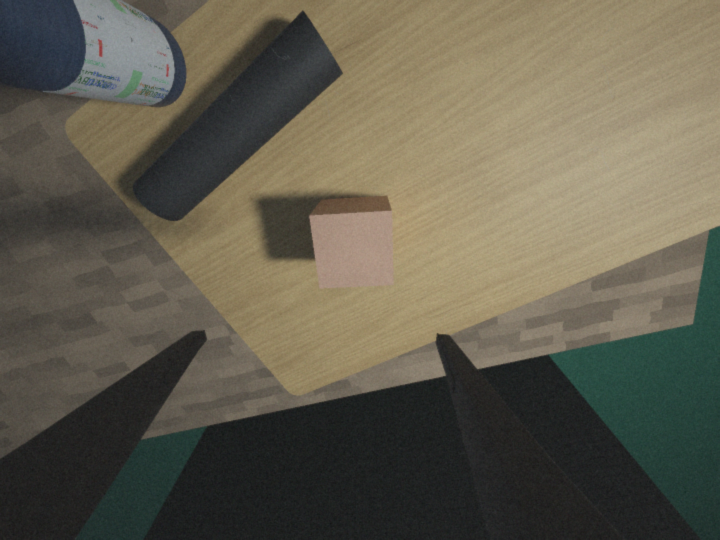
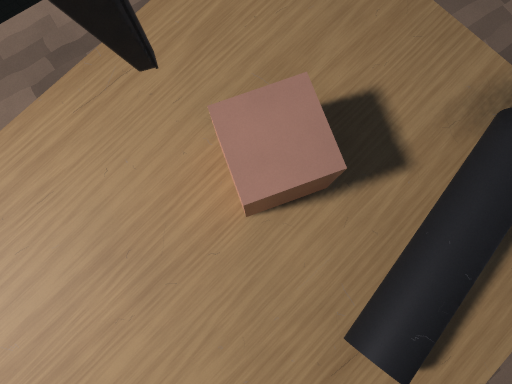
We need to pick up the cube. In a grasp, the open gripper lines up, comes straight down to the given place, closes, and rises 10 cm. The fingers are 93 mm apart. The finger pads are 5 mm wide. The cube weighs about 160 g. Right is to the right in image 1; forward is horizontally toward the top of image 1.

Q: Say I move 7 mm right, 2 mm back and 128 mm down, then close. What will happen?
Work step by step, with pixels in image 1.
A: Open fingertips: [295, 239] and [411, 240]
Their height above the table: 29 mm
Way in: clear.
The fingers overlap it by 27 mm from their tips.
Width at the pads: 56 mm
Once gripped, the pads press on it head-on.
Weight: about 160 g
Center of mass: [355, 239], 1 mm horizontally from the middle of where it's gripped
The pads can hold that.
Answer: It's held firmly, and lifts cleanly.
